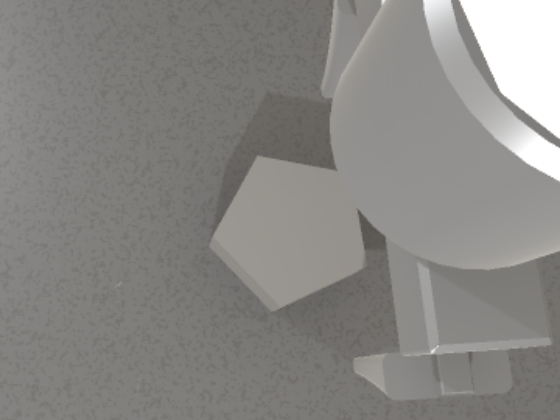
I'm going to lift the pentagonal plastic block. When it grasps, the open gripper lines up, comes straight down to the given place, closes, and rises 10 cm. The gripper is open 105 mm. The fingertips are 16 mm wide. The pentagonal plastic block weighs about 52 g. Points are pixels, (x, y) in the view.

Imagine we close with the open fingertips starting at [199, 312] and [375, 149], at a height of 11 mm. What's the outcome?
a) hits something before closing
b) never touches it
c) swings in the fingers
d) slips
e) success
e
